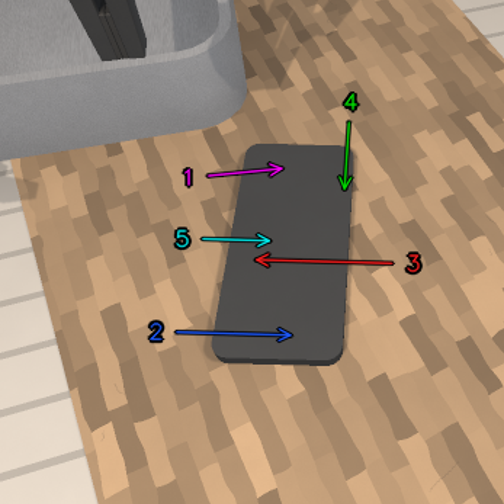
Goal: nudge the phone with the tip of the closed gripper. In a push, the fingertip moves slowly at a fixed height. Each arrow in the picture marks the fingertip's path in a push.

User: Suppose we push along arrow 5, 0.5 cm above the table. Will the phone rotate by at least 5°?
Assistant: No.
